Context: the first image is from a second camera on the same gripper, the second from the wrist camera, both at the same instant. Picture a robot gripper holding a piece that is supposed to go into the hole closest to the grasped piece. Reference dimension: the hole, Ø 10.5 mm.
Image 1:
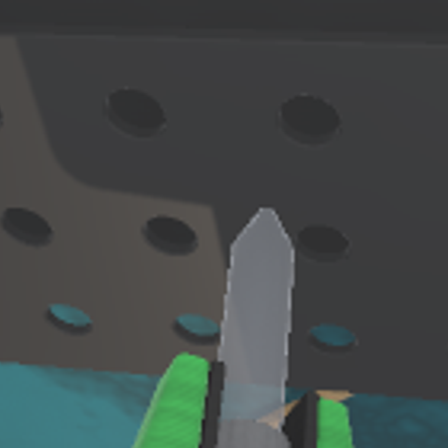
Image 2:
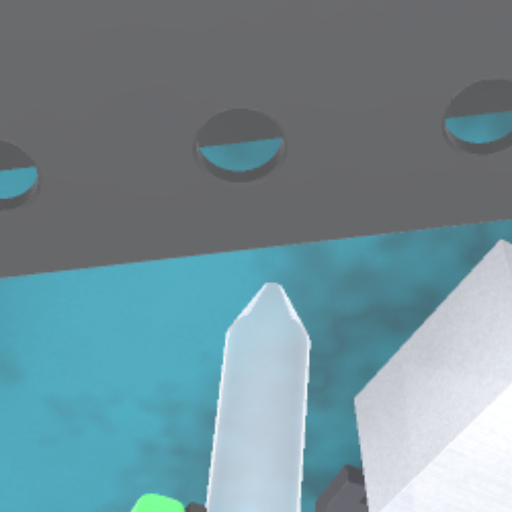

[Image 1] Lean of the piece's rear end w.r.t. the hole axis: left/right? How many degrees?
right, 6.1 deg

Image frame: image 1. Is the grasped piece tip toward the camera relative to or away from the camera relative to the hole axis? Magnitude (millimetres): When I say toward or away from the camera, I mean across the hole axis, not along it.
toward, 2 mm

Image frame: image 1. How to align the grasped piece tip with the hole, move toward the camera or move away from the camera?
away

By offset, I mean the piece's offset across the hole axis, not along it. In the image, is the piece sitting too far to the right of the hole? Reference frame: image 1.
No

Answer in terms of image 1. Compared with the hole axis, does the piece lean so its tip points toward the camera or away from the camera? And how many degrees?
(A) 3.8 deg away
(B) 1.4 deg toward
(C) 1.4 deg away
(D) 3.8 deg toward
A

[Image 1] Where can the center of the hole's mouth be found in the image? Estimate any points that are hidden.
(308, 122)

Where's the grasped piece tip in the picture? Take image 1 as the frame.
(266, 212)

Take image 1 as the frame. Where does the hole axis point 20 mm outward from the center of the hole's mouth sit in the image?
(287, 210)

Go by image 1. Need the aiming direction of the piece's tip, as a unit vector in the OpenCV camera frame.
[0.05, -0.79, 0.62]

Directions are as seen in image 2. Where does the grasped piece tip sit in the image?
(272, 289)

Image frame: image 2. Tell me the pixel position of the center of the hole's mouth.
(240, 148)

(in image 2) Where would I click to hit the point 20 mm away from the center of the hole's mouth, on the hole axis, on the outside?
(247, 255)

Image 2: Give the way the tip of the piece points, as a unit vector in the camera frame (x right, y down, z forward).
[0.05, -0.79, 0.62]

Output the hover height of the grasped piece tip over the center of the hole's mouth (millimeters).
23 mm

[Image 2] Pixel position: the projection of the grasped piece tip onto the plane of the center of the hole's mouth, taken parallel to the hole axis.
(262, 164)

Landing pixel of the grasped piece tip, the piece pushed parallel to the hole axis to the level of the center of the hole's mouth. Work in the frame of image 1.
(293, 109)
